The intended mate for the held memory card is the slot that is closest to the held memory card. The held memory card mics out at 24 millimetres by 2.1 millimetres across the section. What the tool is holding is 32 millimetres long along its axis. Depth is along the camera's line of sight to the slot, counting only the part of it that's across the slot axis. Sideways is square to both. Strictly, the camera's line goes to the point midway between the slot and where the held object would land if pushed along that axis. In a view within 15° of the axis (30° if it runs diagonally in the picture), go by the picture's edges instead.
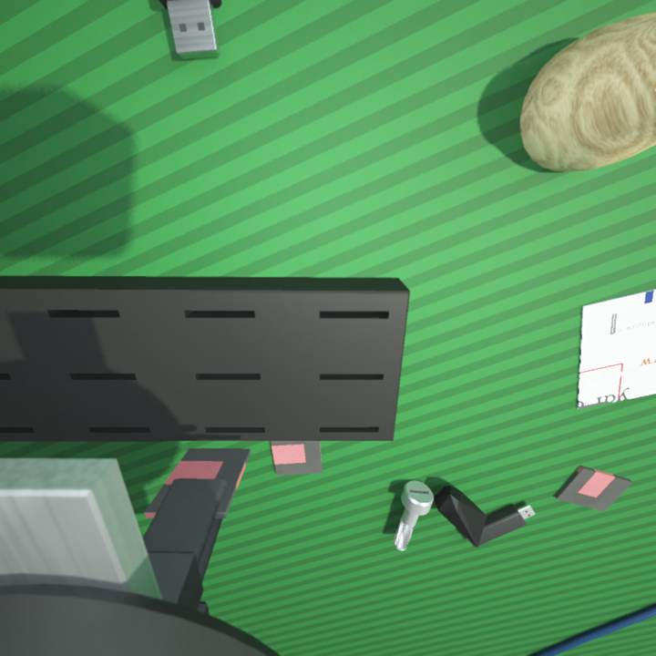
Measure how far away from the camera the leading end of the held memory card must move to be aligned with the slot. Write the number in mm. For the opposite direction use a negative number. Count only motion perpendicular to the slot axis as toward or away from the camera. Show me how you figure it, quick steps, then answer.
Leading end at (220, 450), slot at (235, 429)
Gap along the axis ≈ 8.6 mm
Pushed straight in, it lands at (226, 435)
Its miss has a component of 7.5 px farther from the camera
Scale that way ≈ 1.88 px/mm
Offset = 7.5 / 1.88 = 4.0 mm
Final answer: -4.0

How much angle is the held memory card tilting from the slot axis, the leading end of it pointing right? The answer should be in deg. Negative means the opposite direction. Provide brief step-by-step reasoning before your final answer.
Leading end at (220, 450)
10 mm back along its center line: (211, 467)
If it were straight, that would be at (212, 470)
The difference has a component of 2.1 px left
At about 2.79 px/mm, that's 2.1 / 2.79 = 0.8 mm
Its back end leans asin(0.8 / 10) = 5° that way, so its leading end points right
Final answer: 5

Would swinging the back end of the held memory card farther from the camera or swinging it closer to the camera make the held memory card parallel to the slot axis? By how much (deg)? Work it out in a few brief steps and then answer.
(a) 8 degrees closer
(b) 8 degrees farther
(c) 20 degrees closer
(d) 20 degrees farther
If it were straight, the held memory card would be seen about 46° from end-on
It's seen about 38° from end-on
Its back end leans 46 - 38 = 8° closer to the camera, so its leading end points farther from the camera
Final answer: b

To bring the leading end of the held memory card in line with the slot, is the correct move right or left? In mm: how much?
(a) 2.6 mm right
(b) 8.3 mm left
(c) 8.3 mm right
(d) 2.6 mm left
a
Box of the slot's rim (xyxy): [204, 427, 265, 432]
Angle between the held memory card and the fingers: 9 degrees
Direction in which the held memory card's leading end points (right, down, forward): [0.00, -0.24, 0.97]
